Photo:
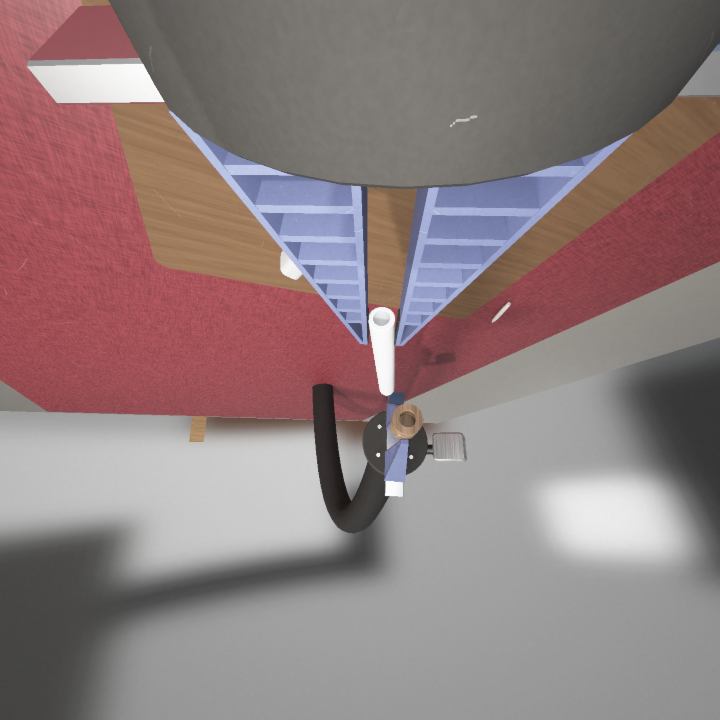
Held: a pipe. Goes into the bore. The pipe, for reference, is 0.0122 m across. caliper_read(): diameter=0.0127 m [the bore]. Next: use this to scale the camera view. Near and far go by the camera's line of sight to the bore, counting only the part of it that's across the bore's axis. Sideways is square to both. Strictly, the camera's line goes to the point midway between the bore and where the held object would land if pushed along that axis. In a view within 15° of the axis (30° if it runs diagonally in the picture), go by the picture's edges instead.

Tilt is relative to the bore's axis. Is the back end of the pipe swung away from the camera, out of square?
No

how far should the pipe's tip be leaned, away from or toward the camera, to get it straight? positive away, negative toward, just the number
-3°

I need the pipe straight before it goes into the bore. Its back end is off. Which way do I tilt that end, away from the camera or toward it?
Away from the camera.

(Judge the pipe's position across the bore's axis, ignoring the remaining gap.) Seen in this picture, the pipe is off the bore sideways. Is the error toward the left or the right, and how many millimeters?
Toward the left, 24 mm

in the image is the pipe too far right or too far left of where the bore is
too far left

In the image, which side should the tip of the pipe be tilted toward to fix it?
Left

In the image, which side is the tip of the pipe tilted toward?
Right

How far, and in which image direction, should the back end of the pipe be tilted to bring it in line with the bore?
3° to the right

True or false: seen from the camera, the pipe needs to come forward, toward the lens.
True

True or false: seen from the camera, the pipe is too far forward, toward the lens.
False

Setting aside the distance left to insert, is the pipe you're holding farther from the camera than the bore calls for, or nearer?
Farther
